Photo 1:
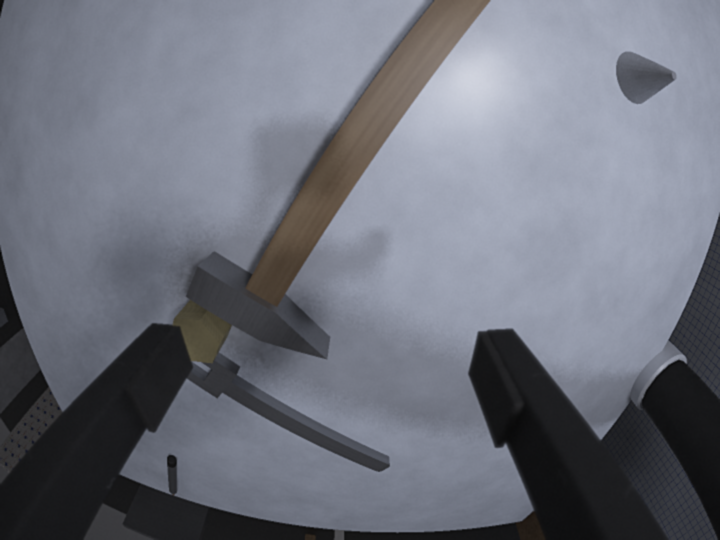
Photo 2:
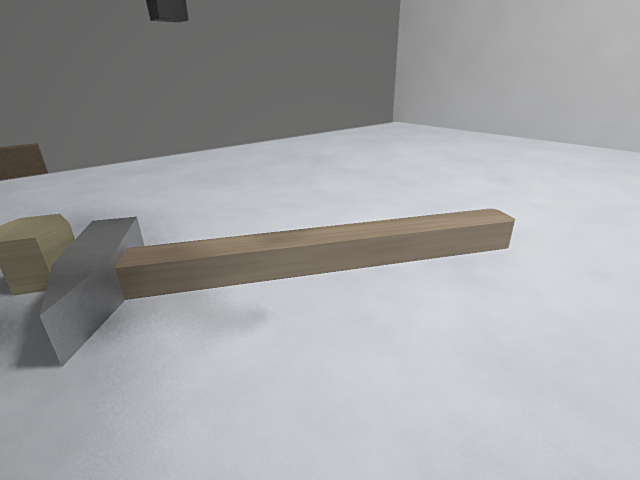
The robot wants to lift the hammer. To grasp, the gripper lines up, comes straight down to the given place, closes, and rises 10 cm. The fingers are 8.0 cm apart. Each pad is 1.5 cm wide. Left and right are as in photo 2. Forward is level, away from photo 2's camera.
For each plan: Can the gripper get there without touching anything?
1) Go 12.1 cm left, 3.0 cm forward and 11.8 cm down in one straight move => No.
